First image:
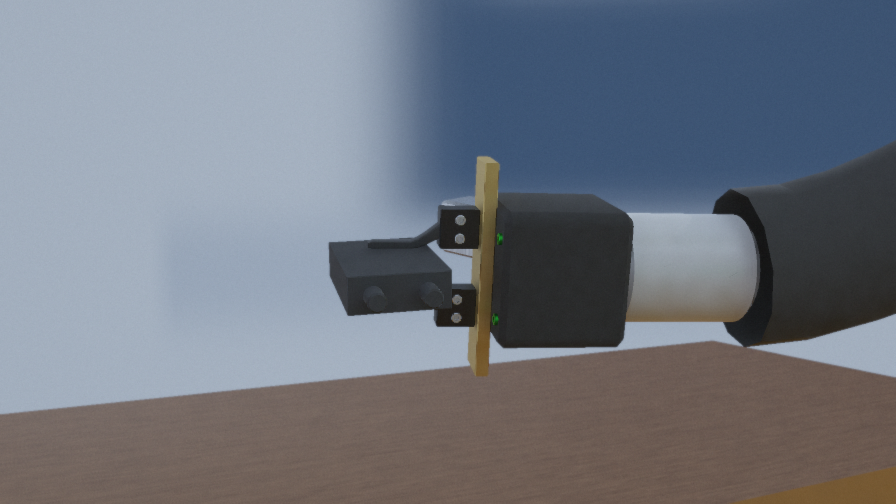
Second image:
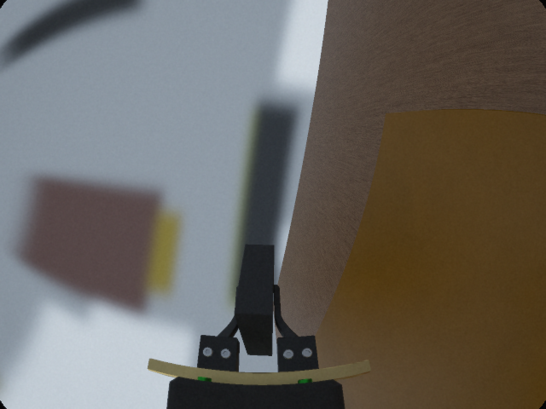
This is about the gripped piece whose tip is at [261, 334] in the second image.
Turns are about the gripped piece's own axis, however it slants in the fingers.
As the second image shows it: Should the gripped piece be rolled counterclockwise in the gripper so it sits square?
yes
